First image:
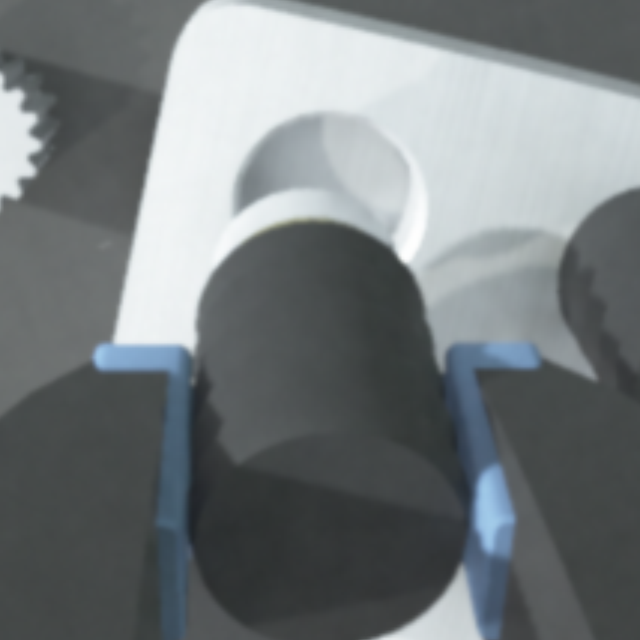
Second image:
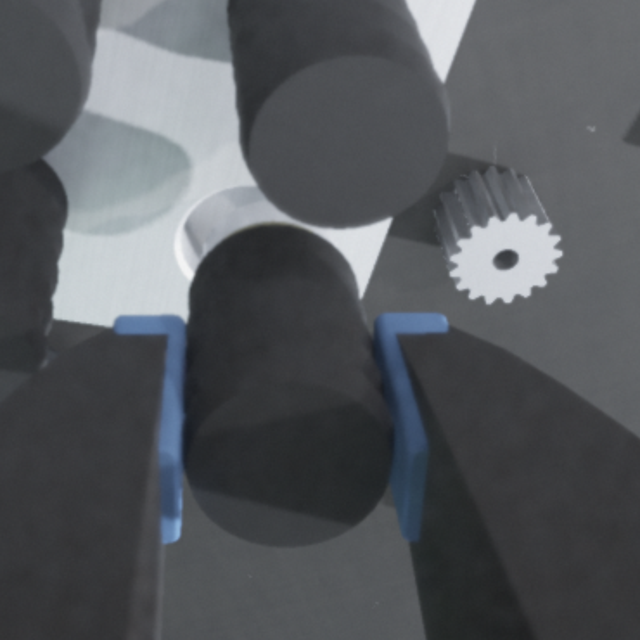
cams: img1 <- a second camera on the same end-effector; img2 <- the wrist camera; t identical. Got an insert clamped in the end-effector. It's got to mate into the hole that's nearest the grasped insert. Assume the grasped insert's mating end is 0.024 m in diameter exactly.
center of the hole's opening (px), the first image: [328, 206]
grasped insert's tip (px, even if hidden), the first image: [305, 271]
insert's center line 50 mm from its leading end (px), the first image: [327, 499]
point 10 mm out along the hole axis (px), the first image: [331, 224]
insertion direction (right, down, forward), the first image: [0.03, -0.29, 0.96]
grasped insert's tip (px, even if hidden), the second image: [269, 262]
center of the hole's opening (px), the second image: [246, 244]
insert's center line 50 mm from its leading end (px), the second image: [285, 432]
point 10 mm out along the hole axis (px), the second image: [249, 277]
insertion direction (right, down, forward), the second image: [-0.04, -0.61, 0.79]
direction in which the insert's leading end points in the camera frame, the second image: [0.00, -0.46, 0.89]
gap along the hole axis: 12.9 mm
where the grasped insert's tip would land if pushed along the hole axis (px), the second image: [264, 219]
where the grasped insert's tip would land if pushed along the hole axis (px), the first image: [304, 245]
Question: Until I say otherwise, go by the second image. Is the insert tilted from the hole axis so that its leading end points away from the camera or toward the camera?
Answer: away
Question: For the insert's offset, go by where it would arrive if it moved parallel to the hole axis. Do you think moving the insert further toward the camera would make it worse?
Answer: Yes
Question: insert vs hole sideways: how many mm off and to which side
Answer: 3.8 mm, right
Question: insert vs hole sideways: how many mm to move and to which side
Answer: 3.8 mm, left
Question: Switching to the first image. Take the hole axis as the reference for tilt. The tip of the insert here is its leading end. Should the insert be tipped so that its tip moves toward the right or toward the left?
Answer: Its tip should move toward the right.
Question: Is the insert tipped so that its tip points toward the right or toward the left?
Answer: Its tip points toward the left.
